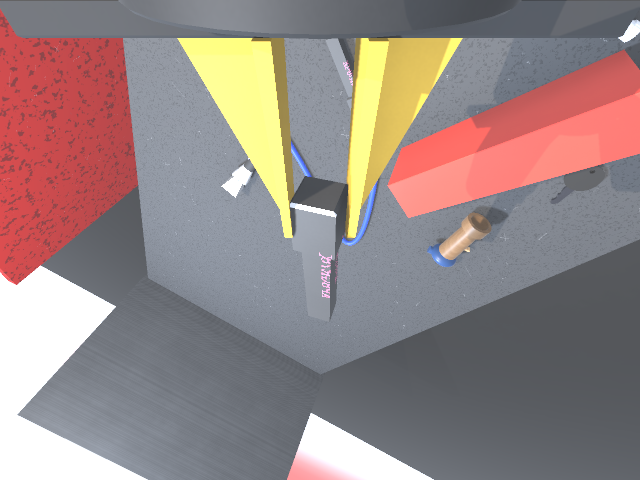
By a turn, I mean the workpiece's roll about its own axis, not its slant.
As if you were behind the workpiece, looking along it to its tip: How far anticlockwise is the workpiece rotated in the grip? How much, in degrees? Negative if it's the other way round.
-18
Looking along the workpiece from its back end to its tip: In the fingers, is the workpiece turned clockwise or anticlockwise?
Clockwise
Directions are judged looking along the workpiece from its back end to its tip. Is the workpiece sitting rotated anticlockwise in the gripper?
No
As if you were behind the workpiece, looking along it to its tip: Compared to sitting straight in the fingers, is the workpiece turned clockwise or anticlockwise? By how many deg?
Clockwise, 18°
